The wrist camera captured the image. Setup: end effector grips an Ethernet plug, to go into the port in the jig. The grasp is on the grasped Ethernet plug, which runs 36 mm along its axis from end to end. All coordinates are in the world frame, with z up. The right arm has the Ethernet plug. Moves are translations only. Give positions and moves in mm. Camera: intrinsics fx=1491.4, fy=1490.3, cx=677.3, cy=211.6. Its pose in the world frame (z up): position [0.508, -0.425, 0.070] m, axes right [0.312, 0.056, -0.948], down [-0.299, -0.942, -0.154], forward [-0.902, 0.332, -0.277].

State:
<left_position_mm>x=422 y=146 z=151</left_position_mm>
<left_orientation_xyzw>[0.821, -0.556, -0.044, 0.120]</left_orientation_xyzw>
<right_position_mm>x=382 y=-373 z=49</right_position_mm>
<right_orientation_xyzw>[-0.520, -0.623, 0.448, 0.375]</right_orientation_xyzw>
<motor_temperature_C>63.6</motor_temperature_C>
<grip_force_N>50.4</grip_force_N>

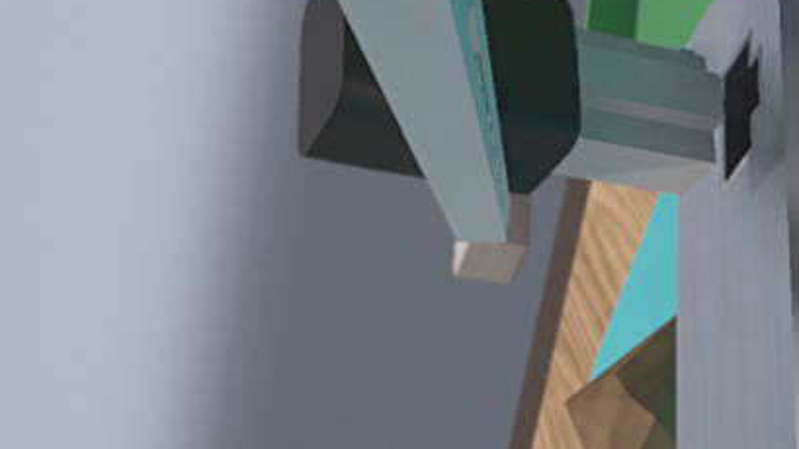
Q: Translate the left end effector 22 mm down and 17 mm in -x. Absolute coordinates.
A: x=405 y=146 z=129

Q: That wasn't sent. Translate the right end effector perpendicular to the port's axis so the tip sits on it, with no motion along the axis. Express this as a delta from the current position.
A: x=3 y=1 z=0

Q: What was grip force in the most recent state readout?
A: 50.4 N
